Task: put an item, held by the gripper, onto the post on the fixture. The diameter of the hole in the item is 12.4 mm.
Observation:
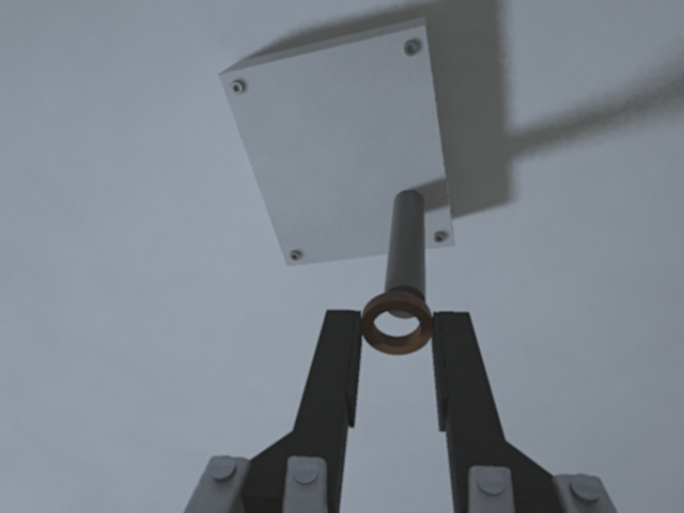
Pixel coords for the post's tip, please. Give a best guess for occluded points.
(404, 302)
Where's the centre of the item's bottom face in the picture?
(396, 318)
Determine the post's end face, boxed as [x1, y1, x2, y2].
[382, 285, 426, 318]
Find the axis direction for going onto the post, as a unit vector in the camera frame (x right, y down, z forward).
[0.14, -0.55, 0.83]
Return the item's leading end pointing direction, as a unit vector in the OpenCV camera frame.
[0.10, -0.53, 0.84]
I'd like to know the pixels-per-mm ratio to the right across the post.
3.6
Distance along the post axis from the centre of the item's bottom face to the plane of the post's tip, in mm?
6.9 mm
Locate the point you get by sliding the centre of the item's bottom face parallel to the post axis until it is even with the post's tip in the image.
(397, 302)
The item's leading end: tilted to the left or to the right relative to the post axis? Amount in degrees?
left, 2°
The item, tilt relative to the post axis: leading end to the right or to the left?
left
